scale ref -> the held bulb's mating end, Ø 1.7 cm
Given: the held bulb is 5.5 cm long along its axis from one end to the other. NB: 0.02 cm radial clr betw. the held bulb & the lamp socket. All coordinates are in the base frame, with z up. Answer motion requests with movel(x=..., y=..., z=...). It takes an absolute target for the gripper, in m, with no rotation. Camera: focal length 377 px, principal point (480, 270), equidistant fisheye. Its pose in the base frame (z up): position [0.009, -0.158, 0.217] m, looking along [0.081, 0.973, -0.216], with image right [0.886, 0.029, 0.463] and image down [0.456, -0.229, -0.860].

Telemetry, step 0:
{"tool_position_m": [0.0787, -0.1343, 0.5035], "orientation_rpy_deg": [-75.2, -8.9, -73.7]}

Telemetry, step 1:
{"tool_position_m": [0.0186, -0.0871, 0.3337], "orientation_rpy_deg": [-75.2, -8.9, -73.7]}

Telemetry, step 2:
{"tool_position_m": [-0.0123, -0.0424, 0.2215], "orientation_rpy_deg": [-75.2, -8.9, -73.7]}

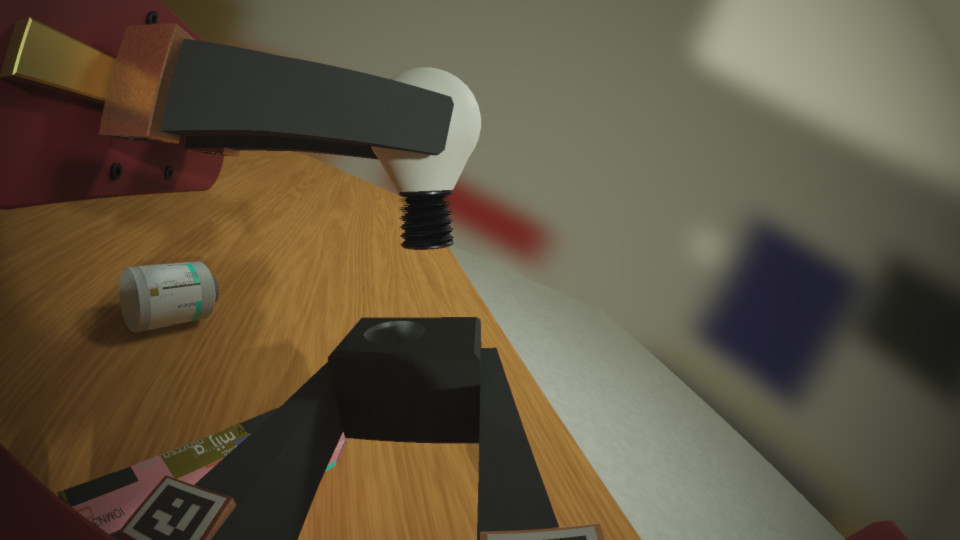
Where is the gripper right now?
[-0.0123, -0.0424, 0.2215]
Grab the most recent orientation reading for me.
[-75.2, -8.9, -73.7]
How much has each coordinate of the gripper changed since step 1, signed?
[-0.0309, 0.0447, -0.1122]
